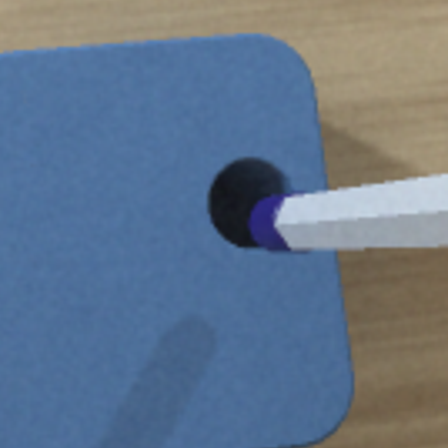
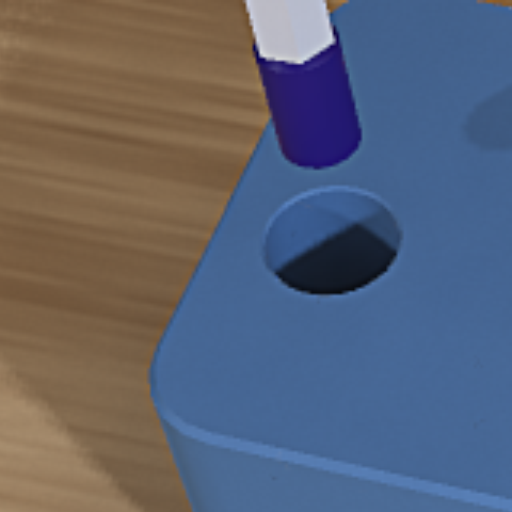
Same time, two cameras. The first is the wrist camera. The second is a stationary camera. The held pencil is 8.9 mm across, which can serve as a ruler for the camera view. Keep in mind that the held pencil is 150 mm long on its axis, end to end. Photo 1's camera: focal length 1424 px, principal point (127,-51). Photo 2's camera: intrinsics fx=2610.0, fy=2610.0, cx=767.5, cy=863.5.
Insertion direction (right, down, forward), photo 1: [-0.13, 0.26, 0.96]
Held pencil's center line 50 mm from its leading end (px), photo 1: (385,215)
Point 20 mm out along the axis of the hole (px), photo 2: (299,108)
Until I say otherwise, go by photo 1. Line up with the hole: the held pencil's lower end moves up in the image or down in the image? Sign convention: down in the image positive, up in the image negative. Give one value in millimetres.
-4.1
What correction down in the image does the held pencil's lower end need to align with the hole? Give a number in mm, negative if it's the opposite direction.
-4.1
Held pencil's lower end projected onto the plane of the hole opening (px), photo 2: (337,210)
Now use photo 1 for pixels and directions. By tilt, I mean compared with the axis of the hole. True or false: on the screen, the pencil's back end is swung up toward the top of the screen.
False
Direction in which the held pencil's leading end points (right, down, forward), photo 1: [-0.18, 0.21, 0.96]
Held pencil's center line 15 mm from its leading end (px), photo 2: (294,35)
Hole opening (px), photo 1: (252,204)
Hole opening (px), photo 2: (331,239)
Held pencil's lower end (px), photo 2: (322,146)
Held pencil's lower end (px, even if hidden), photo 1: (274,224)
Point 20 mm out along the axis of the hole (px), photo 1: (281,192)
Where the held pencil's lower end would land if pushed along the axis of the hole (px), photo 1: (260,228)
